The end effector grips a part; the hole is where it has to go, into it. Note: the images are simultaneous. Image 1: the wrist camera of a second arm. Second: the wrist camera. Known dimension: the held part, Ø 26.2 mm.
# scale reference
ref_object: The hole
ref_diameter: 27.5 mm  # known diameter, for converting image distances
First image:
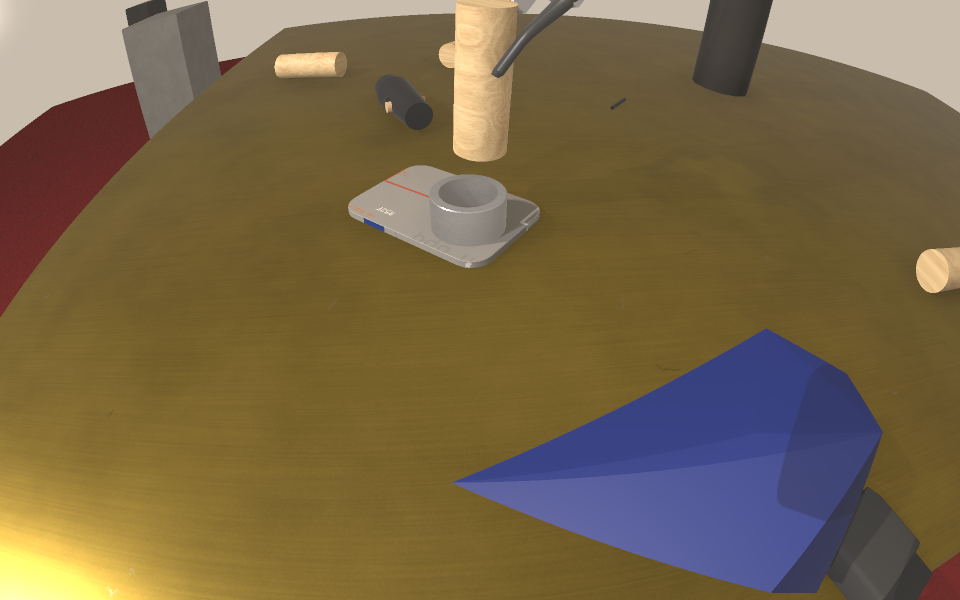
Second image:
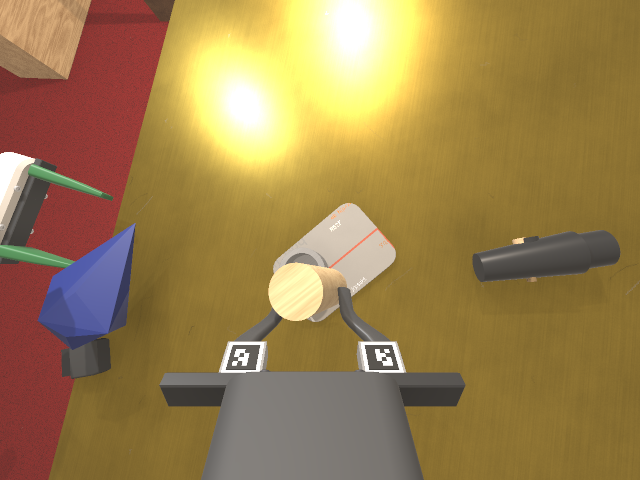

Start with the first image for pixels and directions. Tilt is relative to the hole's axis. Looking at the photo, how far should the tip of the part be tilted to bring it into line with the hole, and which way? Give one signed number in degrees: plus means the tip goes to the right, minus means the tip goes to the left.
2°
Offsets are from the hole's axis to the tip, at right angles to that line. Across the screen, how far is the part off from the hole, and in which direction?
5 mm to the right
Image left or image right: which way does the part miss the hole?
Image right
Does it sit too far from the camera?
Yes.
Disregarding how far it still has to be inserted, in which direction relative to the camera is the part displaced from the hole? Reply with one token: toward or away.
away
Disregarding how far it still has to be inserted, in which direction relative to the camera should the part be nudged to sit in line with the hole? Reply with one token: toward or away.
toward
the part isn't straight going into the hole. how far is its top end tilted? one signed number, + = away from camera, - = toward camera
-3°
